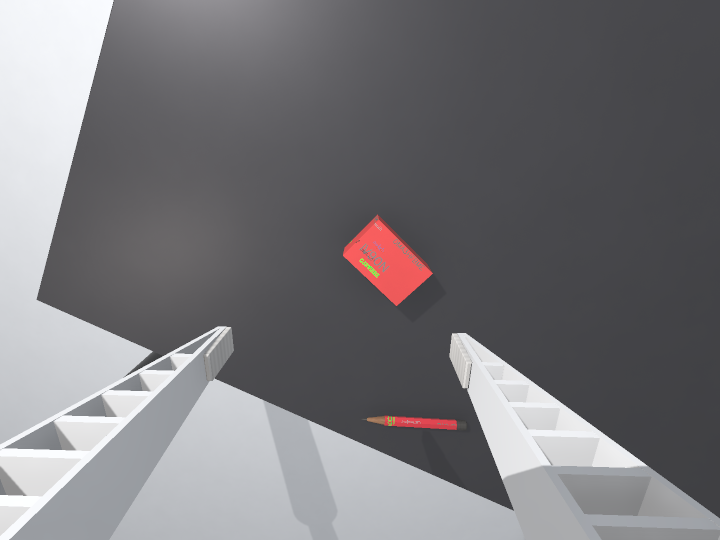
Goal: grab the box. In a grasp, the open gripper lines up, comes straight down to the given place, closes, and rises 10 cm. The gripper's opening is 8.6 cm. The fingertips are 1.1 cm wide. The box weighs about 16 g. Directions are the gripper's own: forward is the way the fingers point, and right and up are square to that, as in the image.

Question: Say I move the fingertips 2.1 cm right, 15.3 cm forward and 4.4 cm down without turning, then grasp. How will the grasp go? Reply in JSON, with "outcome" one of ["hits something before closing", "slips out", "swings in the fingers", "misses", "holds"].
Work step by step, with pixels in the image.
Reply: Open fingertips: (328, 297) and (427, 300)
Their height above the table: 1.1 cm
Way in: clear.
The fingers overlap it by 1.5 cm from their tips.
They meet a corner or a slope.
That's too steep for friction to hold.
Answer: {"outcome": "slips out"}
